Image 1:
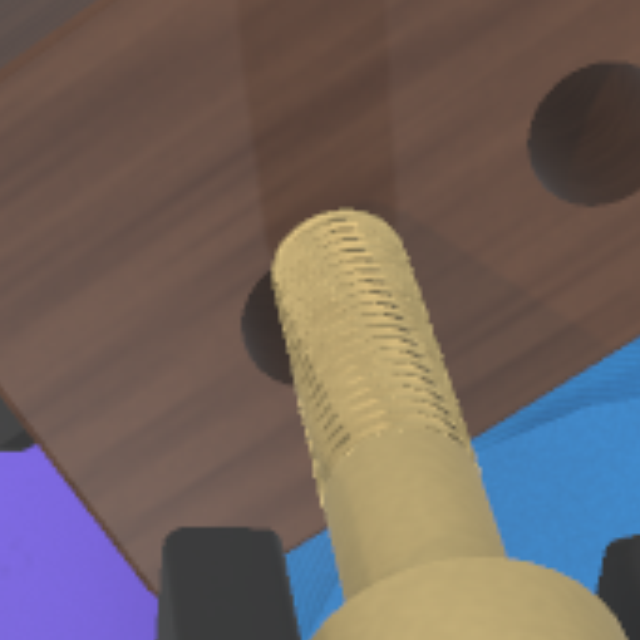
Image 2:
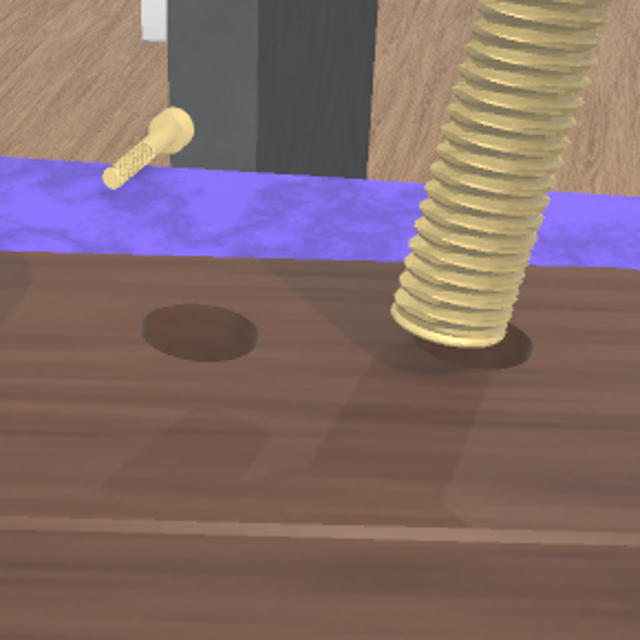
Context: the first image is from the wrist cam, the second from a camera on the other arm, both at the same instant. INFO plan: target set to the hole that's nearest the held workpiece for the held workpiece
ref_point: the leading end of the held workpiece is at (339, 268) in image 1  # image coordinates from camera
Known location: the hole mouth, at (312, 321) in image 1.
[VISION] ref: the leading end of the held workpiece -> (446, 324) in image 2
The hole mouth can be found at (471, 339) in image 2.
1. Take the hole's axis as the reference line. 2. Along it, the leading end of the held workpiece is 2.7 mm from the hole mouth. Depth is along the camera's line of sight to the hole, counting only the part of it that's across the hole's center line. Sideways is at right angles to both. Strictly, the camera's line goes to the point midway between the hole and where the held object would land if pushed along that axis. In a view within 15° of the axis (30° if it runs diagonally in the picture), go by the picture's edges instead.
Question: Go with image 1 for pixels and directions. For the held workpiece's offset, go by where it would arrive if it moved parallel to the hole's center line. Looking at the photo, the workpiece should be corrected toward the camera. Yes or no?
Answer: No
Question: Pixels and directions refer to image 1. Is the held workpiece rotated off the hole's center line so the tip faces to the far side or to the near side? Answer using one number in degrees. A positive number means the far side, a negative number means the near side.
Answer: -5
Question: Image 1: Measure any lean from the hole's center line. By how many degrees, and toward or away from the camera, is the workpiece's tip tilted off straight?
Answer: 5 degrees, toward the camera.
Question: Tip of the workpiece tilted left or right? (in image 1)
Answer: Right
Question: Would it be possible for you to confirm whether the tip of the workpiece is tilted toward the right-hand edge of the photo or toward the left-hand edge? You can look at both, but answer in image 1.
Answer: It is tilted toward the right-hand edge.
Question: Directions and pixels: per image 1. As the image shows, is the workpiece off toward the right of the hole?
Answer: Yes
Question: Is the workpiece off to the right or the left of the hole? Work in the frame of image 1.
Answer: It's off to the right.
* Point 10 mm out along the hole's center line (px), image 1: (340, 387)
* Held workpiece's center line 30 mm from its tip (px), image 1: (418, 554)
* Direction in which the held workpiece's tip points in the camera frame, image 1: [0.01, -0.59, 0.80]
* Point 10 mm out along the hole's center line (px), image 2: (505, 207)
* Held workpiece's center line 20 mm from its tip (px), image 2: (539, 23)
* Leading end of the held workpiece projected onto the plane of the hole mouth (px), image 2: (437, 359)
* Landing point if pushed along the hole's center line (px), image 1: (331, 252)
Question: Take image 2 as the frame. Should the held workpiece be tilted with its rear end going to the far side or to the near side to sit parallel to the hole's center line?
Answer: Near side
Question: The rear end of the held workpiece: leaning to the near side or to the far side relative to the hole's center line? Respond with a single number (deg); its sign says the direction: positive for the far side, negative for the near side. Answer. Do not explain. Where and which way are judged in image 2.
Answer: +6
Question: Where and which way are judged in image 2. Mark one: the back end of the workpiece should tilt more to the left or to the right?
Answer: left
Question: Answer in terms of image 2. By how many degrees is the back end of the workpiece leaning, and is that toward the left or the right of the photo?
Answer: 3°, toward the right.
